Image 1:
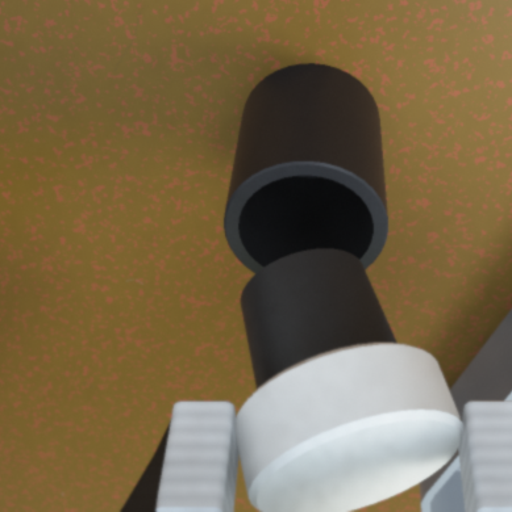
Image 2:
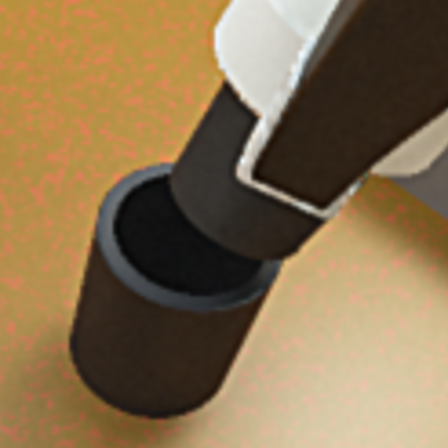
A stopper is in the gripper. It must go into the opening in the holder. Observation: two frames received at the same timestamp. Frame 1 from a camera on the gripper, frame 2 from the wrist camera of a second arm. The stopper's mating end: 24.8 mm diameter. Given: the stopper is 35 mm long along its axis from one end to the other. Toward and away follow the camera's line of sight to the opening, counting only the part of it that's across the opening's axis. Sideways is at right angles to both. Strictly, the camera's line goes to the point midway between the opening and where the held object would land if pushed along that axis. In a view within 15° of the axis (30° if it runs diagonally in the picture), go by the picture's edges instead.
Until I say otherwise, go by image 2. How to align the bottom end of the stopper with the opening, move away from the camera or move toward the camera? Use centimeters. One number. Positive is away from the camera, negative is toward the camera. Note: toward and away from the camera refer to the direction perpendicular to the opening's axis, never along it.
0.06
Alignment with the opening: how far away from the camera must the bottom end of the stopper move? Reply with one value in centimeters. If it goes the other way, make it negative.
0.06
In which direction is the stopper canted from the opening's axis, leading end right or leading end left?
Left
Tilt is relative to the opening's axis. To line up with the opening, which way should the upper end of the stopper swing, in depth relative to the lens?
Toward the lens
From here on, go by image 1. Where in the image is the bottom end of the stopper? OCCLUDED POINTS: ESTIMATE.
[303, 288]
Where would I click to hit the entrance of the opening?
[306, 229]
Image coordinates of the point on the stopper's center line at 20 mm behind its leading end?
[334, 386]
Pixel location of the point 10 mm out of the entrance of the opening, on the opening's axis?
[304, 266]
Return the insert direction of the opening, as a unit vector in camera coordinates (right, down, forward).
[-0.01, -0.60, 0.80]
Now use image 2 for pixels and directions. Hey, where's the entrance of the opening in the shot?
[190, 232]
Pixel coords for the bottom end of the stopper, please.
[237, 205]
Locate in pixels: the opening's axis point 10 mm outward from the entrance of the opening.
[204, 193]
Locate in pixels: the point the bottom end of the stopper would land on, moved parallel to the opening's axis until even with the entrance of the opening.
[221, 245]
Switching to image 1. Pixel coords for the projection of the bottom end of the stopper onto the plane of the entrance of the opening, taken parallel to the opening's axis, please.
[305, 251]
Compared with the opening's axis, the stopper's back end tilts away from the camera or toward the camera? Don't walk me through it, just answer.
Away
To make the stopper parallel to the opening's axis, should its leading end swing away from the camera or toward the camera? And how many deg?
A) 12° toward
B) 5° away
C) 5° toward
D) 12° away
D
